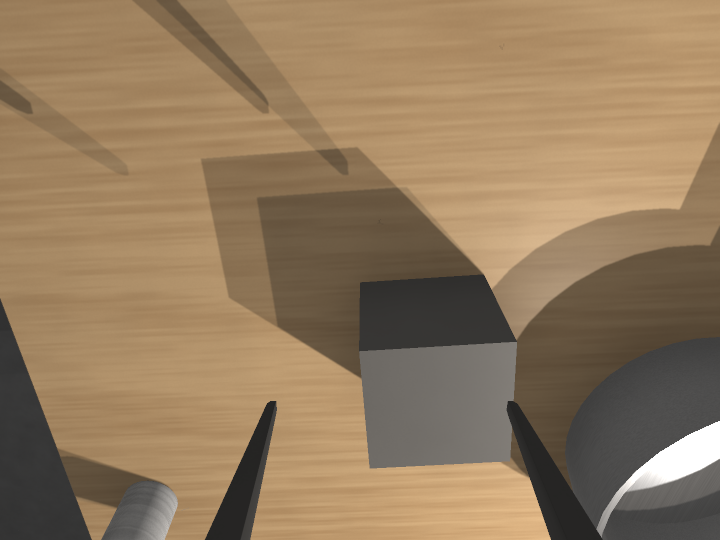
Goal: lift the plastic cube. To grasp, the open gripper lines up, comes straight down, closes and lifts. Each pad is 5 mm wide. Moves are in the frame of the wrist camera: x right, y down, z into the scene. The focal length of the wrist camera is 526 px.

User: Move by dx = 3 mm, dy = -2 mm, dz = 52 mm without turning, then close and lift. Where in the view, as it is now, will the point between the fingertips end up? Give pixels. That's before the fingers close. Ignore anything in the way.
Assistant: [392, 371]

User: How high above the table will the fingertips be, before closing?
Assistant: 36 mm

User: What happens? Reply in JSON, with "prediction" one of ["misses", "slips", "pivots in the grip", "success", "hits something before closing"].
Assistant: {"prediction": "hits something before closing"}

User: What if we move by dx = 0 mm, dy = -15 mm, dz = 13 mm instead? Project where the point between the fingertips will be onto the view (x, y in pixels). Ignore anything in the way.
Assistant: [389, 357]

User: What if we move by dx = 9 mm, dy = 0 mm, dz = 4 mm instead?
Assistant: [417, 403]

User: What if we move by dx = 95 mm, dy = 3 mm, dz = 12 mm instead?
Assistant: [647, 404]

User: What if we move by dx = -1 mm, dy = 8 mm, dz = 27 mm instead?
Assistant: [384, 407]
